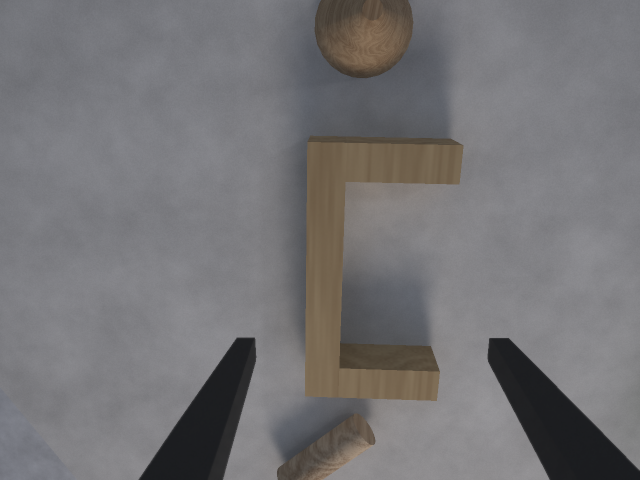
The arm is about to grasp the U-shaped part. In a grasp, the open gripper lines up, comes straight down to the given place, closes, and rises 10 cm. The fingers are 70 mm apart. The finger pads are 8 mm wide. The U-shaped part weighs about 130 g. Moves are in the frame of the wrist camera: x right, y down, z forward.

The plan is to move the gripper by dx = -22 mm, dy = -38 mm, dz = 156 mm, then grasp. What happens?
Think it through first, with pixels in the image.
Open fingertips: (251, 231) and (365, 230)
Their height above the table: 25 mm
Way in: clear.
The fingers overlap it by 8 mm from their tips.
Width at the pads: 22 mm
Once gripped, the pads press on it head-on.
Weight: about 130 g
Center of mass: (354, 271), 34 mm horizontally from the middle of where it's gripped
The pads can hold that.
Answer: It's held firmly, and lifts cleanly.

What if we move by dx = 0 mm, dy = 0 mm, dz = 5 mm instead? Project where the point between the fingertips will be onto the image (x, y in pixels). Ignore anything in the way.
(369, 344)

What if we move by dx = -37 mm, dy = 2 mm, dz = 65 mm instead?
(268, 320)
